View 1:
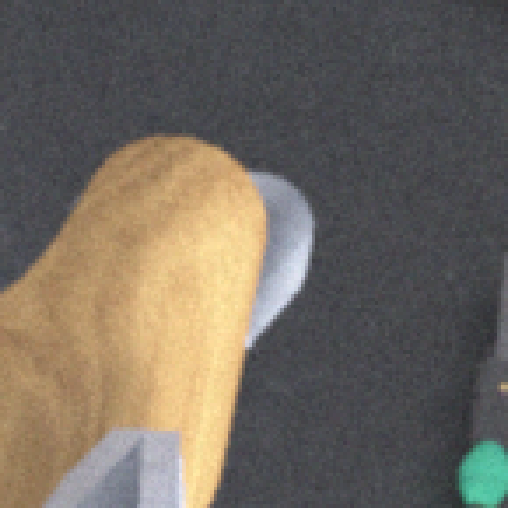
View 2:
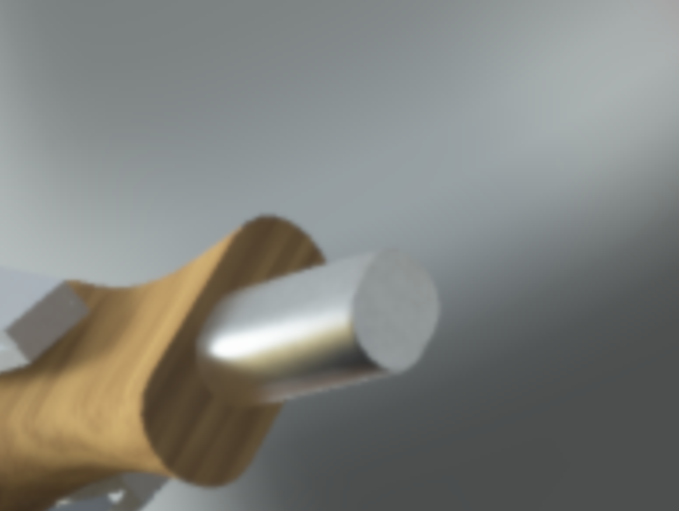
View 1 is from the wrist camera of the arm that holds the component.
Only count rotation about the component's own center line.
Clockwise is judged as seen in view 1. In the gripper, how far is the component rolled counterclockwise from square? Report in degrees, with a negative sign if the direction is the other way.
-13.7

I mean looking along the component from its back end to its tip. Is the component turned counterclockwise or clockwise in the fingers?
clockwise

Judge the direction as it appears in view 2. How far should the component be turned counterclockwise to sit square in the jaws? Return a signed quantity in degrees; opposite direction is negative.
-13.7

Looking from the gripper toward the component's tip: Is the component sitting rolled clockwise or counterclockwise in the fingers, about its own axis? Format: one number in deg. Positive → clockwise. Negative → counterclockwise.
+13.7
